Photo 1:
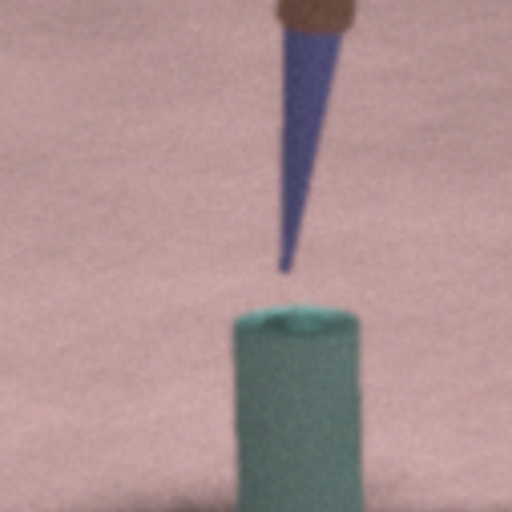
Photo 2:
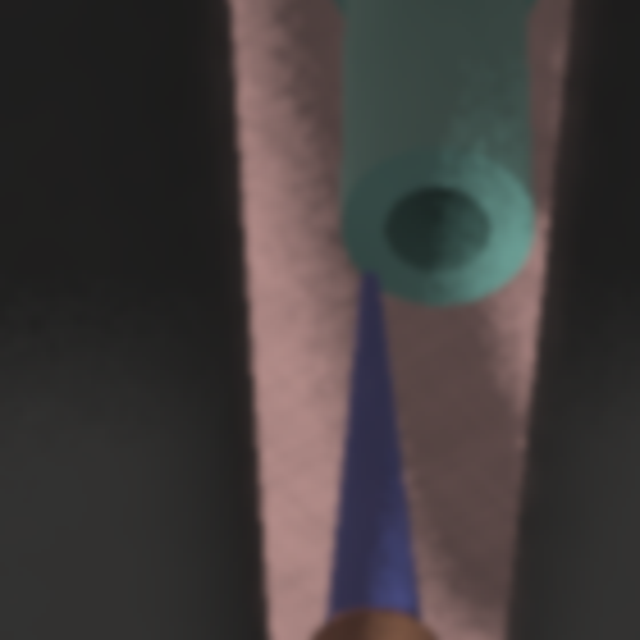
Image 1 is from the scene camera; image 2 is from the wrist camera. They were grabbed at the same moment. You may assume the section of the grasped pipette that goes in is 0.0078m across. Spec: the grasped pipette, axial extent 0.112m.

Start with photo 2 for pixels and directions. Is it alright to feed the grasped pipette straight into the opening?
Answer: No. Swing the grasped pipette's tail end 8° toward the camera, pivoting on its tip. Move the grasped pipette 5.7 mm right and 2.8 mm away from the camera. Then guide it straight in.
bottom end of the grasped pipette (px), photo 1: (285, 273)
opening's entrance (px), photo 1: (295, 321)
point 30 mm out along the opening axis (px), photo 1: (290, 96)
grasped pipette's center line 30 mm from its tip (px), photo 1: (311, 43)
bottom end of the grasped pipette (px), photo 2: (370, 277)
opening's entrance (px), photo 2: (437, 230)
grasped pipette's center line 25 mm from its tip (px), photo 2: (373, 552)
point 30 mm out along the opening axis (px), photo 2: (440, 515)
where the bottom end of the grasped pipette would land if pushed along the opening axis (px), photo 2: (370, 202)
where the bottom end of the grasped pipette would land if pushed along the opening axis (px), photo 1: (286, 335)

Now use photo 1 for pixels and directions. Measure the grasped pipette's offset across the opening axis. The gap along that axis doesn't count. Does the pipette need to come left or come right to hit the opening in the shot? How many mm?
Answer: Right, 1.2 mm

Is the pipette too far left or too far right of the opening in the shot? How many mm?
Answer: Left, 1.2 mm
